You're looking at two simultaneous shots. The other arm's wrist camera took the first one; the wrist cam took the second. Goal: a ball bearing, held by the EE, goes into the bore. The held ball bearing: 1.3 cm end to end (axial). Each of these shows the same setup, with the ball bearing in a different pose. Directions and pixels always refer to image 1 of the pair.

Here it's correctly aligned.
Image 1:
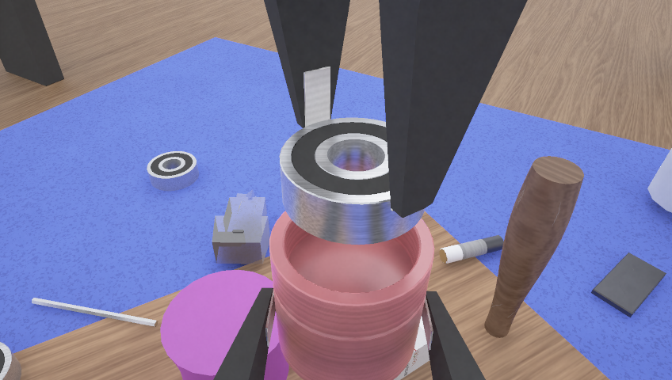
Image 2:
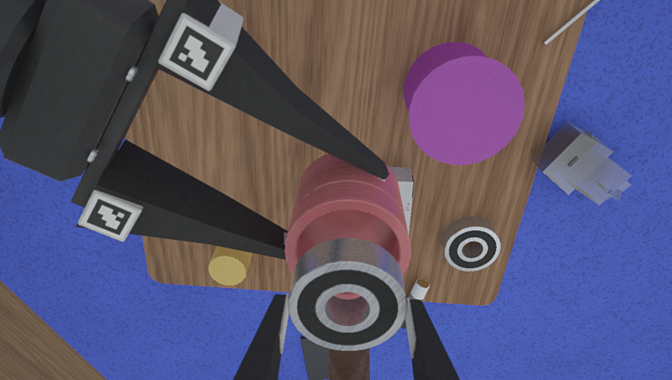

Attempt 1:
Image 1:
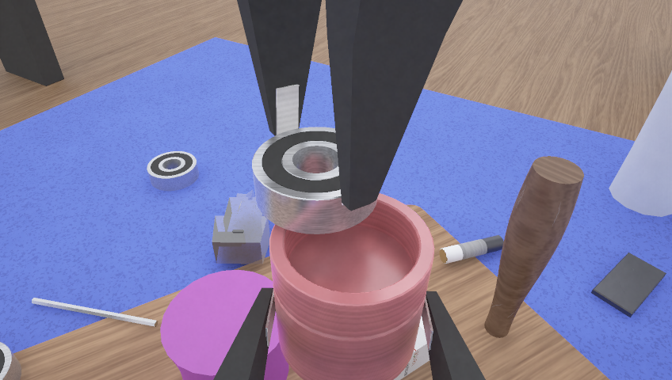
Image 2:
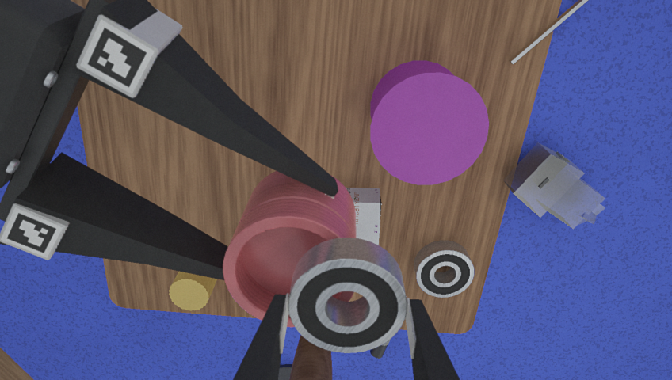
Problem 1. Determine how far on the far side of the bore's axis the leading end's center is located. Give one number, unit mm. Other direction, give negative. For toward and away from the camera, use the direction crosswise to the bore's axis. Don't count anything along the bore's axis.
+17

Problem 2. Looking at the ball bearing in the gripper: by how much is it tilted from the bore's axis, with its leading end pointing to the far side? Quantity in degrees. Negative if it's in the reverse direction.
0

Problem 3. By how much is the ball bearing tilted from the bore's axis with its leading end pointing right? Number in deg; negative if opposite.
0

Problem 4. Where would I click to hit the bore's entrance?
[351, 238]

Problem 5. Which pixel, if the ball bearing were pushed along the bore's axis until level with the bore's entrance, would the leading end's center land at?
[317, 200]

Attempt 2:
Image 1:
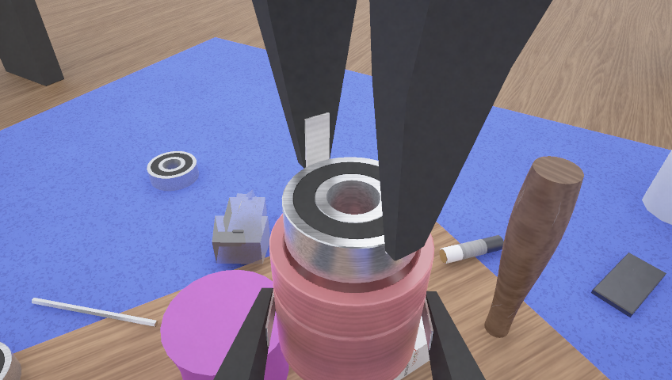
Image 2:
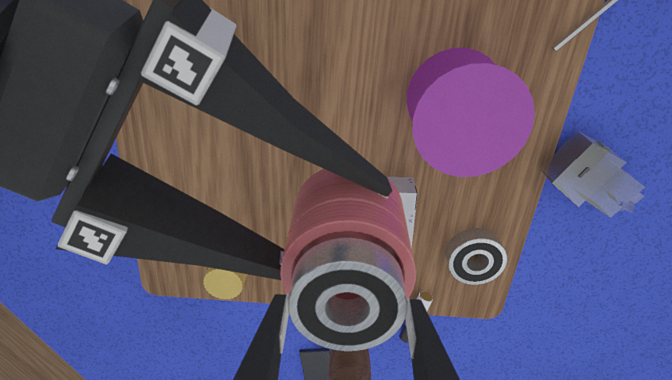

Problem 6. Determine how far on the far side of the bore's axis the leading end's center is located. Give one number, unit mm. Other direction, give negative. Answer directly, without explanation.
0

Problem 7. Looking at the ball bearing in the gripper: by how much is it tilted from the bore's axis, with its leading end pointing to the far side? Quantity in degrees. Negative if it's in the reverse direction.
0

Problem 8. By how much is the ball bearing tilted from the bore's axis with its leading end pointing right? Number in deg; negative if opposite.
0

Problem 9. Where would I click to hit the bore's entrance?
[351, 238]

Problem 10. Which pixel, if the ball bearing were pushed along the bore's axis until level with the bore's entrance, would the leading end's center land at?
[351, 238]

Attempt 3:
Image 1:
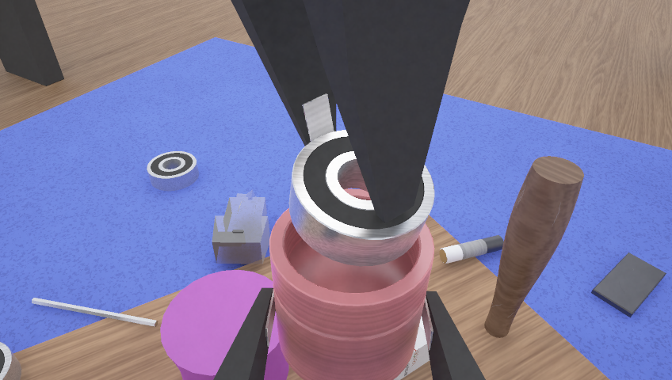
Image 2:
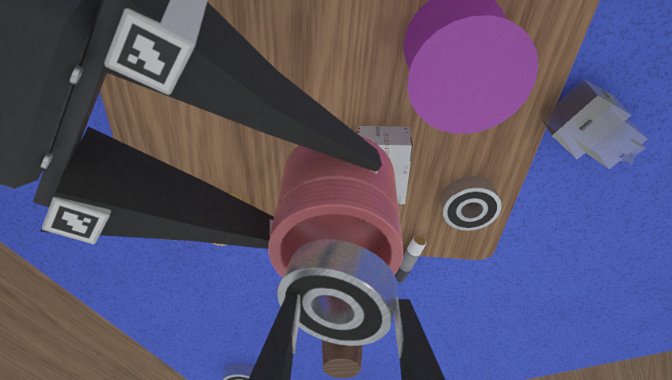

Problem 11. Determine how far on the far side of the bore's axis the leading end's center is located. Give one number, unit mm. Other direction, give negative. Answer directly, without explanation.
+4

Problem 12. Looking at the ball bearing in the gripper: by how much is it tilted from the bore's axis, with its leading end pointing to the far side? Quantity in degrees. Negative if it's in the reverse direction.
+11

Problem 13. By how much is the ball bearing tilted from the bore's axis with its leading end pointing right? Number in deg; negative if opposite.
-8

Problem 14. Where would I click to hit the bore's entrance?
[351, 238]

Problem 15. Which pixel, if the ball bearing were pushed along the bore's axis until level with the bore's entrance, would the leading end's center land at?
[354, 229]
